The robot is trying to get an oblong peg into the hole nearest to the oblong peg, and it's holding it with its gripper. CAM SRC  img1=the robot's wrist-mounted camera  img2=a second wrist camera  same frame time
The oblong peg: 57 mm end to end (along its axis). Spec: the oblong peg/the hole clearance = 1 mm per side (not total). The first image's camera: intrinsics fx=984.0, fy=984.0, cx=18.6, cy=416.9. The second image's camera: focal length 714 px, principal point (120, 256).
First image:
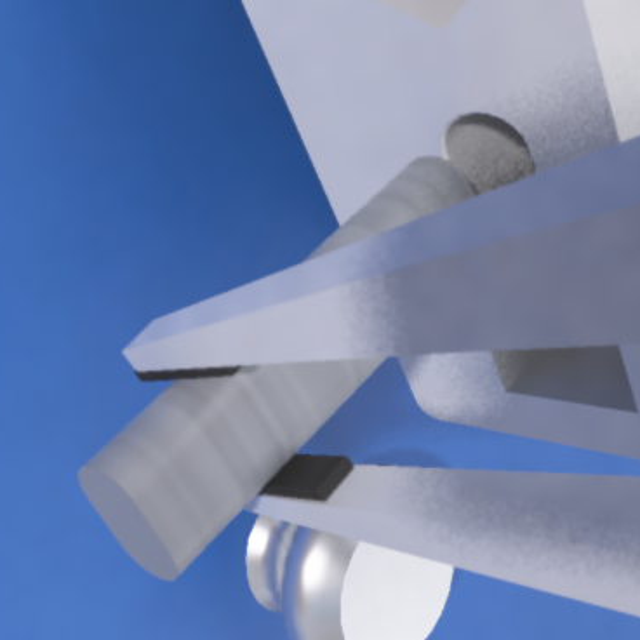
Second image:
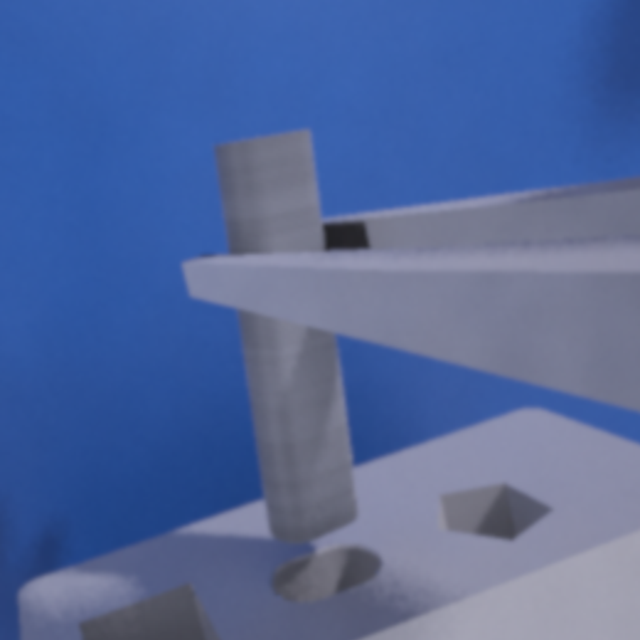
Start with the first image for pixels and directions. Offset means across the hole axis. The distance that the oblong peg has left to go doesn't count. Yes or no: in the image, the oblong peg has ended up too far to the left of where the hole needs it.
Yes

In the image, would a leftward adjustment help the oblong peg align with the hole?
No

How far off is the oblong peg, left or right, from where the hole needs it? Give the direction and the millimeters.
1.2 mm left

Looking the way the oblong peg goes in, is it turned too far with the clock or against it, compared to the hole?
Against it

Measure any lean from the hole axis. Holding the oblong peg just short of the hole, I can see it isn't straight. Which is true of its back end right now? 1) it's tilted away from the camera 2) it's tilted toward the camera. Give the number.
2

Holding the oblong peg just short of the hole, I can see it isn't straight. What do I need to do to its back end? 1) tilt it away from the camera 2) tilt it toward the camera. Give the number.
1

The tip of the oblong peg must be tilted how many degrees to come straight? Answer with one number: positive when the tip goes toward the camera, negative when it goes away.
+5°
